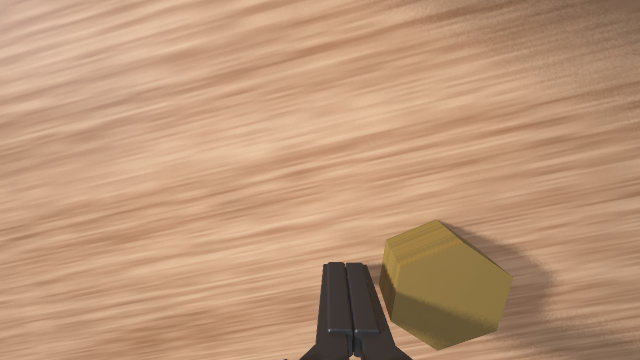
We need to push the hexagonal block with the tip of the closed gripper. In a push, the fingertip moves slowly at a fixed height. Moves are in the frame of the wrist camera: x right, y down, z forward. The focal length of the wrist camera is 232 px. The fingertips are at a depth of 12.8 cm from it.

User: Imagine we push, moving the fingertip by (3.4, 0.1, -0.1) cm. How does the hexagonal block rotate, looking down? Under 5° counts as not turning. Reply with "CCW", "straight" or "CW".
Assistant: straight

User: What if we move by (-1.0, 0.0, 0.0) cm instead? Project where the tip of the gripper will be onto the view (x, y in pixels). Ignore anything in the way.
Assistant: (327, 272)

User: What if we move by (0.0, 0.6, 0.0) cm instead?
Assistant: (344, 282)

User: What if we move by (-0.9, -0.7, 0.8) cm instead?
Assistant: (328, 254)

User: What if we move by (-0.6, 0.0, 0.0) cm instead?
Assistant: (333, 272)
